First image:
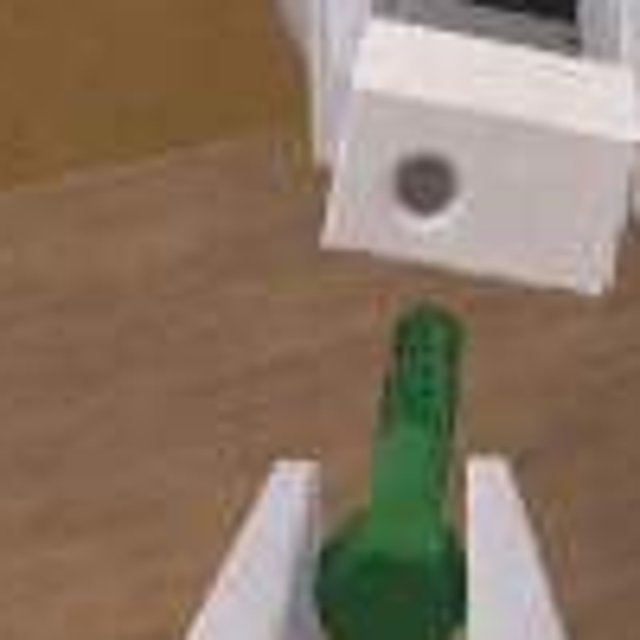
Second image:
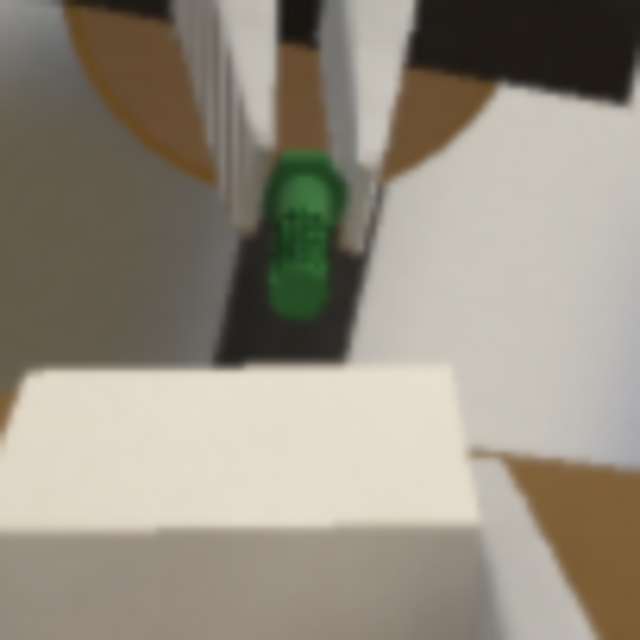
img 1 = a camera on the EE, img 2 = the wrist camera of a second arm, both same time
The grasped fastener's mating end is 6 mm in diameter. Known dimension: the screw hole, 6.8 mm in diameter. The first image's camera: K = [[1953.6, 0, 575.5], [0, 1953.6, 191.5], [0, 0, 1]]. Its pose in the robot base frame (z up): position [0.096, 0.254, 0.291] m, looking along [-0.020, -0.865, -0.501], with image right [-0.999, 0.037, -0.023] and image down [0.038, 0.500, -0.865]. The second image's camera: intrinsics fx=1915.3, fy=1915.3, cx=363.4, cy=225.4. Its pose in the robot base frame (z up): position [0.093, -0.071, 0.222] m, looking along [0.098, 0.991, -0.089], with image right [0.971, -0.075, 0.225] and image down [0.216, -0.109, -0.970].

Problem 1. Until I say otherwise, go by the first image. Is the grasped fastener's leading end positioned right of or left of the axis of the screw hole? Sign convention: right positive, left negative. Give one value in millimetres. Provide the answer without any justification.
1.9
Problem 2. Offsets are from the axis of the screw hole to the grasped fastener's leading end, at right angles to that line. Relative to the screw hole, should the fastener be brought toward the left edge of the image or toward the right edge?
It should be brought toward the left edge.
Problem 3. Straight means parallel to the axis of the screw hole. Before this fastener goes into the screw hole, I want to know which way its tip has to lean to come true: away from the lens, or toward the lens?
Away from the lens
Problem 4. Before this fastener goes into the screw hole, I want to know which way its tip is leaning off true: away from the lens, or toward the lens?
Toward the lens
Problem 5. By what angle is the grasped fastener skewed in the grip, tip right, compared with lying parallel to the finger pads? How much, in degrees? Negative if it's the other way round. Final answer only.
2
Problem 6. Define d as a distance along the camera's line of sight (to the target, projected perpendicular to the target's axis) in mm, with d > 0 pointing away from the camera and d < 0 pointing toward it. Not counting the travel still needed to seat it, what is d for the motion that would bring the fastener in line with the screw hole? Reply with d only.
1.4
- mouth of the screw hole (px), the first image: (425, 190)
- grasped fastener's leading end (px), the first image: (428, 334)
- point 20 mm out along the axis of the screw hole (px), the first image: (416, 256)
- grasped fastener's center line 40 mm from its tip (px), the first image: (391, 590)
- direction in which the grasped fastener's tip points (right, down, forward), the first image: [-0.01, -0.36, 0.93]
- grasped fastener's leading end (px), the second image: (298, 291)
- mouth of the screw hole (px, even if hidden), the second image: (320, 491)
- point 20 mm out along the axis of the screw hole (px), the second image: (318, 392)
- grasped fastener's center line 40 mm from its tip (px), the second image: (304, 193)
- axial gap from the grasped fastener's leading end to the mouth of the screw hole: 42.1 mm
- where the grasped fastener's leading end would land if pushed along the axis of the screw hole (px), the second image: (296, 473)
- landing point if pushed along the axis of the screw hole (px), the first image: (444, 180)
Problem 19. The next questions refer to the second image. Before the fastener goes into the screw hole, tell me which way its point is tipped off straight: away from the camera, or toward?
Toward
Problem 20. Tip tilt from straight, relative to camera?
2° toward the camera.
